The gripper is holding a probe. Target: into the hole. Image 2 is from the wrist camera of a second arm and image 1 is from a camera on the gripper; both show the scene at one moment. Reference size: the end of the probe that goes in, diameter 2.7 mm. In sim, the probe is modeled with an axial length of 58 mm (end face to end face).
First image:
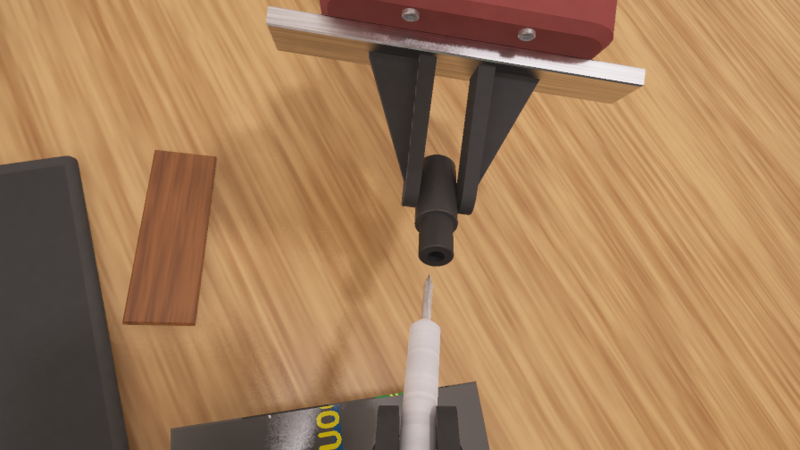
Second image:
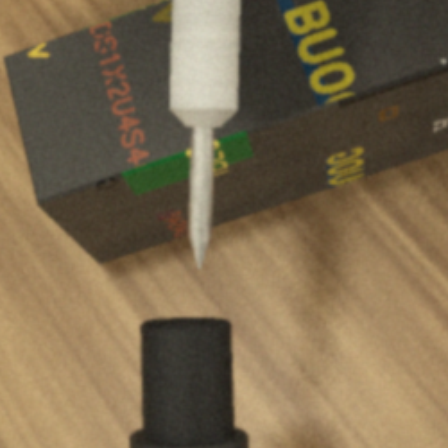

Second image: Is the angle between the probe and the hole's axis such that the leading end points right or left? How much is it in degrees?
Left, 3°

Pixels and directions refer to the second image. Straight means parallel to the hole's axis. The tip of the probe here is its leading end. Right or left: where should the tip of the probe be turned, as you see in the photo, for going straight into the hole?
right

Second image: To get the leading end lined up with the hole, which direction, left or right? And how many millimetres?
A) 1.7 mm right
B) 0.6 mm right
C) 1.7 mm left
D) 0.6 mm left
C

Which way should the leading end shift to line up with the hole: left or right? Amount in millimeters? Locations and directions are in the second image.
Left, 1.7 mm

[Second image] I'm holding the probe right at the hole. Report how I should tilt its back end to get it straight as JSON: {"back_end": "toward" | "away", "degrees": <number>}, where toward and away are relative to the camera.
{"back_end": "away", "degrees": 4}

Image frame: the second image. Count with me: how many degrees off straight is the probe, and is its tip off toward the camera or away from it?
4 degrees, away from the camera.

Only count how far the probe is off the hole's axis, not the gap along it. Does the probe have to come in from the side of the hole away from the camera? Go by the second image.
Yes

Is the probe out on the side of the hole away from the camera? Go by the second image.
Yes
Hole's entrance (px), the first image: (435, 256)
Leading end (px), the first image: (428, 275)
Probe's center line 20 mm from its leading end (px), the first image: (424, 334)
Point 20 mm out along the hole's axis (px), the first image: (435, 316)
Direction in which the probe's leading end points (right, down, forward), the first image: [0.10, -0.69, 0.72]
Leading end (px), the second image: (199, 268)
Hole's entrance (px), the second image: (185, 320)
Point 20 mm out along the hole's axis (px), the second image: (180, 146)
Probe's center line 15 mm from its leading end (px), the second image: (202, 139)
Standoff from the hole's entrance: 5.9 mm
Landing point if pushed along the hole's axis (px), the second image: (200, 319)
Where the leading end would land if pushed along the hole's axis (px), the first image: (429, 258)

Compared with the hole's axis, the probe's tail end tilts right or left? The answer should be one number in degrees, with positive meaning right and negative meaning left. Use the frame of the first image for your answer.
-2

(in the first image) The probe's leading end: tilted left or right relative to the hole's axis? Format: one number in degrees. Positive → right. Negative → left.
2
